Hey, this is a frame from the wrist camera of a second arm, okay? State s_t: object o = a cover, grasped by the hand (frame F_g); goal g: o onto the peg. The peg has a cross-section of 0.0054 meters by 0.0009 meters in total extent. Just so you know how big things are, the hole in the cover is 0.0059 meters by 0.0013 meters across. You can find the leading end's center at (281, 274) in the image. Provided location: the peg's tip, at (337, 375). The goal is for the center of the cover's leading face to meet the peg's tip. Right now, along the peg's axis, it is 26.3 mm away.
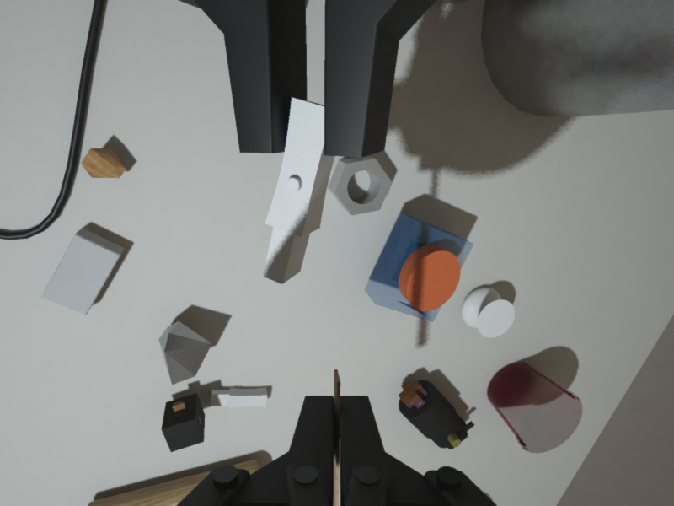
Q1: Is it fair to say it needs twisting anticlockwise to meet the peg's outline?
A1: Yes
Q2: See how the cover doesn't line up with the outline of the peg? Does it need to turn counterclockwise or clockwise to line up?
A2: counterclockwise
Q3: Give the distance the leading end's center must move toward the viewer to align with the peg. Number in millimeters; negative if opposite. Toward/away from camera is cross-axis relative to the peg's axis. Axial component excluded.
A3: 2
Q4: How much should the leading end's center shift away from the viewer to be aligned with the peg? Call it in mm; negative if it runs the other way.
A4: -2
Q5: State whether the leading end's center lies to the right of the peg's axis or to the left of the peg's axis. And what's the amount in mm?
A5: Left, 13 mm
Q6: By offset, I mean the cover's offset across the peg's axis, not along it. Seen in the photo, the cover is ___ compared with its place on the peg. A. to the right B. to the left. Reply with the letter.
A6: B
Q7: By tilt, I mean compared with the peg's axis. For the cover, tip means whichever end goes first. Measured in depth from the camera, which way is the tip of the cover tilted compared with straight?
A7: Away from the camera
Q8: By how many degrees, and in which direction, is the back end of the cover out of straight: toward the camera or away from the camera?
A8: 3°, toward the camera
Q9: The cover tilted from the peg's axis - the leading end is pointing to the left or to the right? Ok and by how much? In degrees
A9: Left, 14°
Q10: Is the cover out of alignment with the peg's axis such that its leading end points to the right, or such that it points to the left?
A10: Left
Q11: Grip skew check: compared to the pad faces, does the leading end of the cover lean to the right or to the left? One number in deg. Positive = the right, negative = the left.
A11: -14
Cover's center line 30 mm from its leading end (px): (312, 145)
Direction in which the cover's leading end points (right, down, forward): [-0.25, 0.91, 0.34]
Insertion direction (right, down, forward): [-0.01, 0.95, 0.31]
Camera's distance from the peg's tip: 10.9 cm
